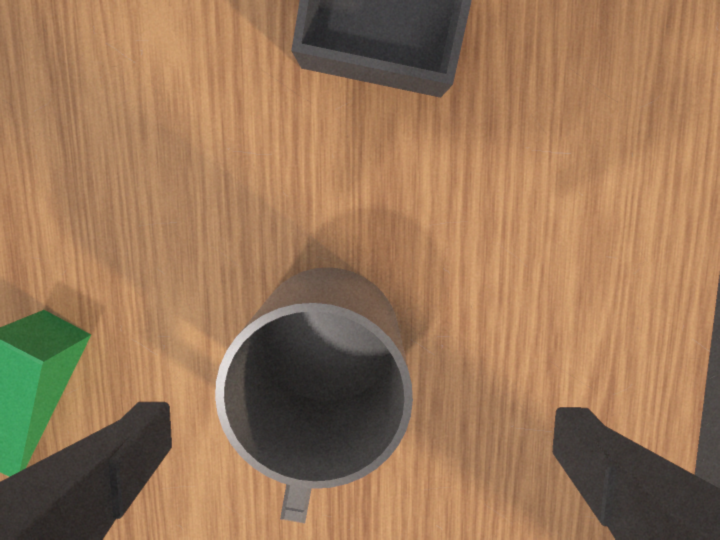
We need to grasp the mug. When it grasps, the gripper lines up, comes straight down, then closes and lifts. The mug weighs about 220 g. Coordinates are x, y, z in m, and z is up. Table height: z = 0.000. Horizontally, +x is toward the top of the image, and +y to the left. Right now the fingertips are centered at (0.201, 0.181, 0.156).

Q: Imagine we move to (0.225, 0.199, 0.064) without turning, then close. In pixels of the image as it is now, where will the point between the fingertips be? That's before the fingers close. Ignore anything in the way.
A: (322, 276)

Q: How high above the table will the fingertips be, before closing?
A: 0.064 m

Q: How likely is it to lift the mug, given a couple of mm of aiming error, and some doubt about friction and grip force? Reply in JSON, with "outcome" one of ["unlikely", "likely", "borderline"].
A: {"outcome": "unlikely"}
